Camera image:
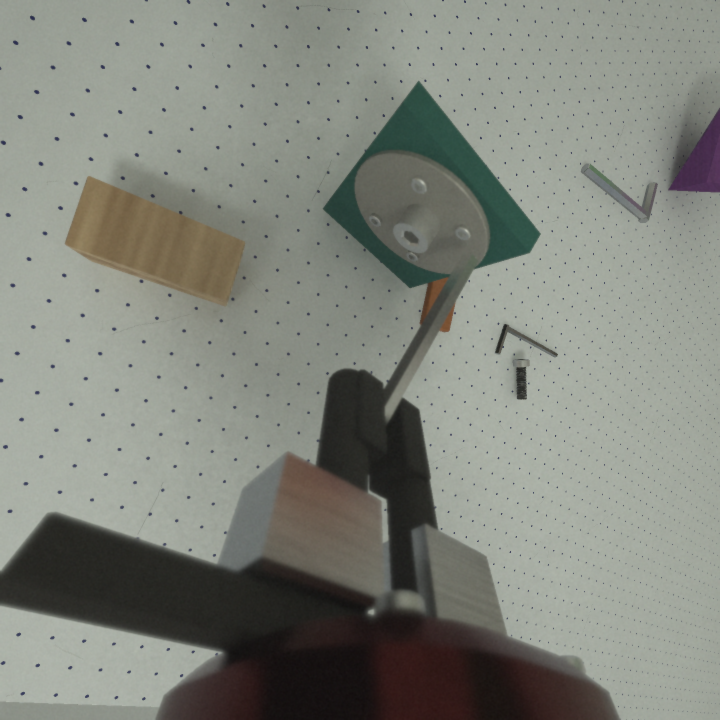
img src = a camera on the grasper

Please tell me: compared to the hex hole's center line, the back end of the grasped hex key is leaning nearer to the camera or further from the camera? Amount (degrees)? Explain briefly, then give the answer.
If it were straight, the grasped hex key would be seen about 57° from end-on
It's seen about 52° from end-on
Its back end leans 57 - 52 = 5° nearer to the camera, so its tip points further from the camera
So: 5 deg nearer
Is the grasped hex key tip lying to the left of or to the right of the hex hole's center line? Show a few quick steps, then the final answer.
Tip at [469, 258], hex hole at [410, 238]
Gap along the axis ≈ 1.4 mm
Pushed straight in, it lands at [471, 255]
Its miss has a component of 60.7 px to the right
Scale that way ≈ 3.06 px/mm
Offset = 60.7 / 3.06 = 19.8 mm
So: right
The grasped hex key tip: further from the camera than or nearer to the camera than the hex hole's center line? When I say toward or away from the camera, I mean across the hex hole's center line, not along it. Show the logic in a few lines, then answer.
Tip at [469, 258], hex hole at [410, 238]
Gap along the axis ≈ 1.4 mm
Pushed straight in, it lands at [471, 255]
Its miss has a component of 19.5 px nearer to the camera
Scale that way ≈ 1.79 px/mm
Offset = 19.5 / 1.79 = 10.9 mm
So: nearer
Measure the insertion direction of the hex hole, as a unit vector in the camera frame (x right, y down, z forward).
[0.53, -0.83, 0.16]
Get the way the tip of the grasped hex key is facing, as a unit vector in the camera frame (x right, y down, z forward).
[0.50, -0.83, 0.24]
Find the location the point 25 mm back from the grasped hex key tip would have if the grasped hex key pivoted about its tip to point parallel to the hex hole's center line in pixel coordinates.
[429, 324]
